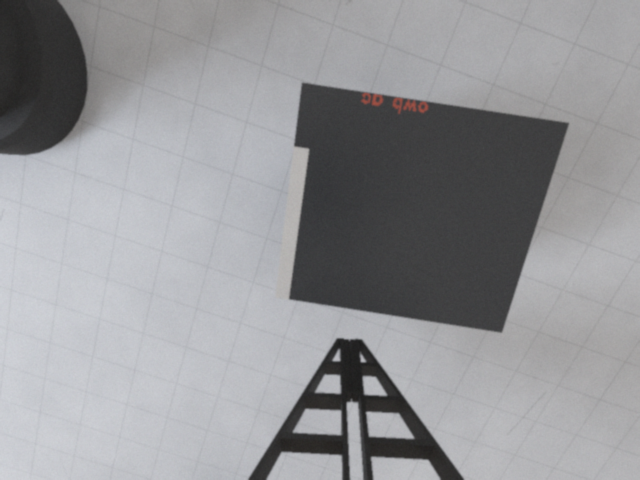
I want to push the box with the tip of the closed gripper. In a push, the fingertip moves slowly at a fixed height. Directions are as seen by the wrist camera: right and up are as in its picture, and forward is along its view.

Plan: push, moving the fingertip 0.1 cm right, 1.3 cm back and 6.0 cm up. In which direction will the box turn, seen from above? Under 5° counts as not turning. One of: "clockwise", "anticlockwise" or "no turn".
clockwise

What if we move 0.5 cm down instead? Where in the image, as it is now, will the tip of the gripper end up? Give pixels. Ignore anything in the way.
(349, 354)

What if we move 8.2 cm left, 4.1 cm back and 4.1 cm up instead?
(87, 255)
